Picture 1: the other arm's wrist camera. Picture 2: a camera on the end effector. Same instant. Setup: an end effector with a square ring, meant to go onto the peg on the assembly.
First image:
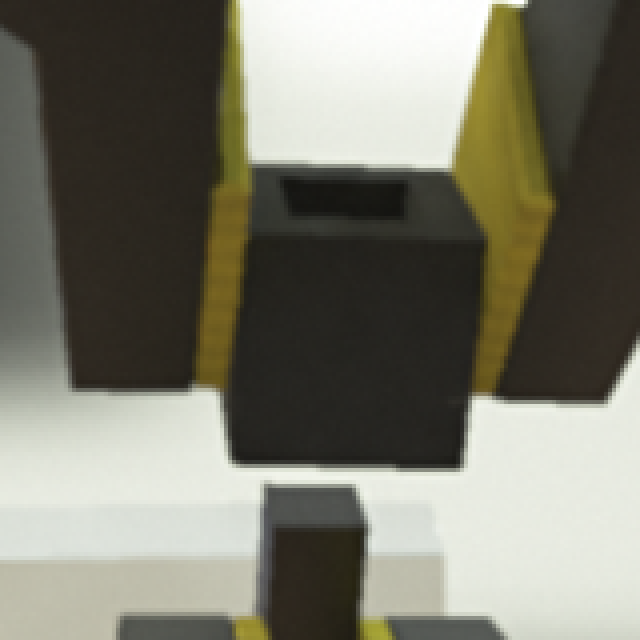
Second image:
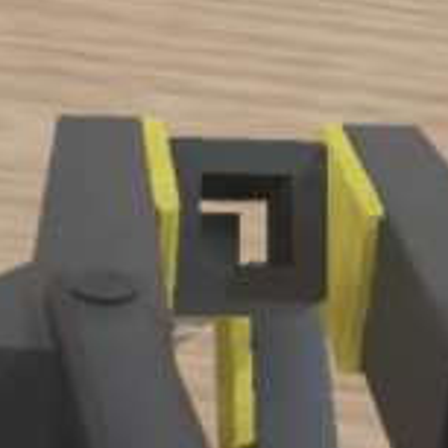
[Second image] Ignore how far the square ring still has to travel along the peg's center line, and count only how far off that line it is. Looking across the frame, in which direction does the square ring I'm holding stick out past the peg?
To the right.
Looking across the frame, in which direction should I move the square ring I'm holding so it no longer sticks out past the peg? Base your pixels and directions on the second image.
To the left.
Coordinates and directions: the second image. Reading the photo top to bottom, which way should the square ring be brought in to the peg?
Toward the top
